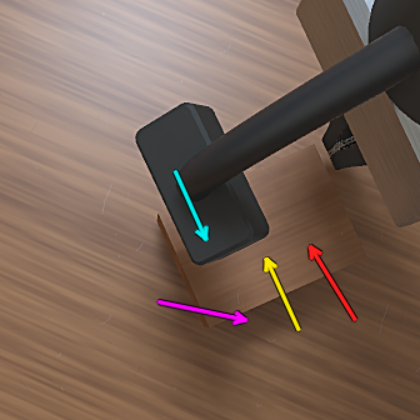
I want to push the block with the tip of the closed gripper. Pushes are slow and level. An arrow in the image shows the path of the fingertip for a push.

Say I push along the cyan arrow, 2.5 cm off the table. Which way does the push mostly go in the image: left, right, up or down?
down

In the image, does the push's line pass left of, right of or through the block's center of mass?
Left of it

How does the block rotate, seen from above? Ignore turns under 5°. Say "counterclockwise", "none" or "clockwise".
counterclockwise
